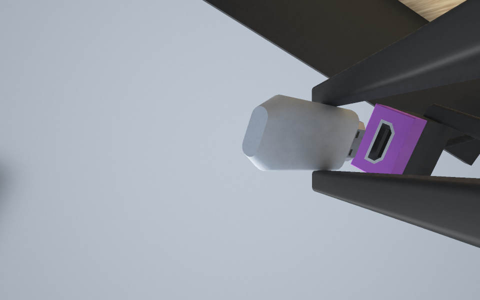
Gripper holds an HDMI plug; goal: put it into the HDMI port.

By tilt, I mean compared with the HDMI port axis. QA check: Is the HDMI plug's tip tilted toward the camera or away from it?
The tip is tilted 1.9° away from the camera.
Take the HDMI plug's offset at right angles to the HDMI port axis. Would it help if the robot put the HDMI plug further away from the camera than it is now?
Yes
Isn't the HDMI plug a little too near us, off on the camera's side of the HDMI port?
Yes
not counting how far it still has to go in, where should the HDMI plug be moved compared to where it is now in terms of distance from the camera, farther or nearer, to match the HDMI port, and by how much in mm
farther, 2 mm
